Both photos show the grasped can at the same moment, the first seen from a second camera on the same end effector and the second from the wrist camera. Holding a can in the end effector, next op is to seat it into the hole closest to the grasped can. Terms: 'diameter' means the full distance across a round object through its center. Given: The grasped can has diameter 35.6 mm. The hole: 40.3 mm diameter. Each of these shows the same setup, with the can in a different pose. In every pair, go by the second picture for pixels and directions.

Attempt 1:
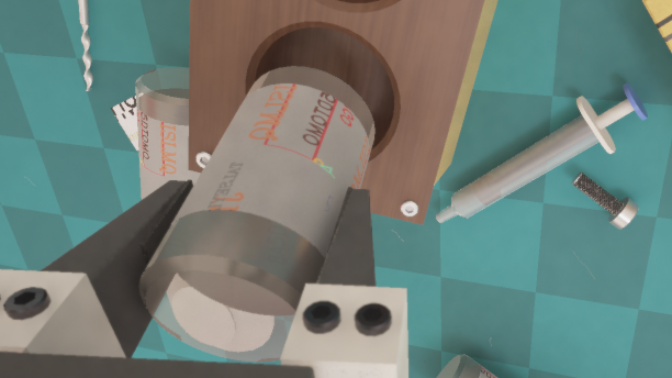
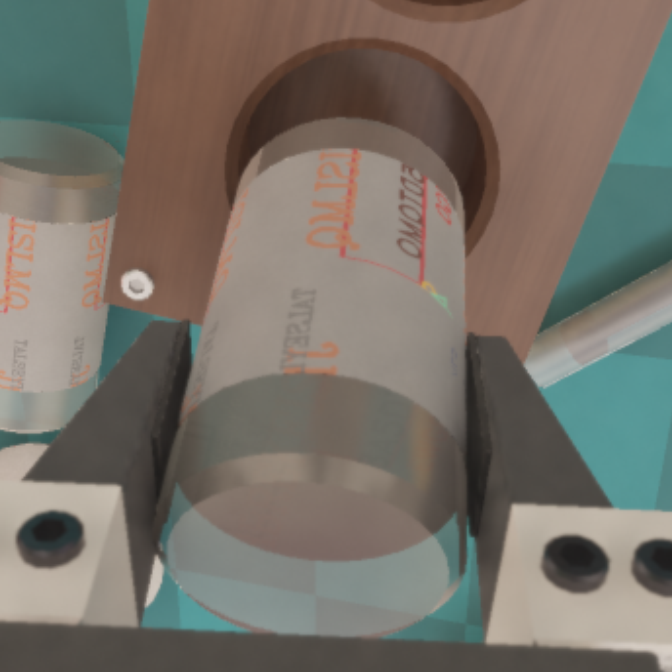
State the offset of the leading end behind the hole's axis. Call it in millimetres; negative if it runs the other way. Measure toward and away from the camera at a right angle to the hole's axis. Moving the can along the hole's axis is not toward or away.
2.8
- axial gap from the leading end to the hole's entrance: 6.4 mm

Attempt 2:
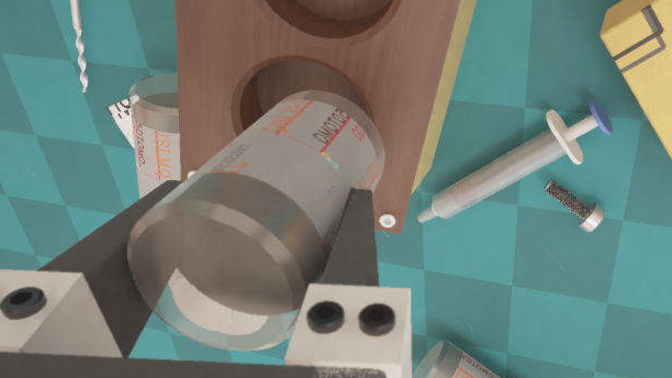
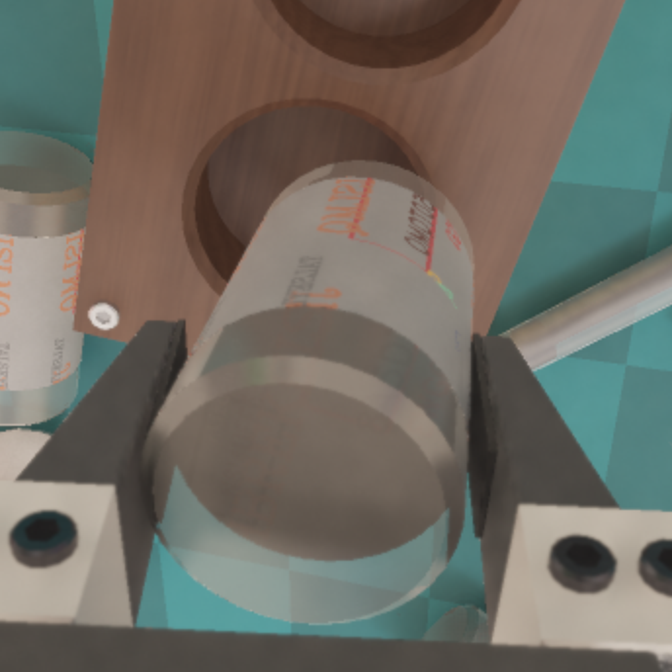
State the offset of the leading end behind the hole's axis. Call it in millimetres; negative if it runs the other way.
0.1
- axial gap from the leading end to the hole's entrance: 12.7 mm
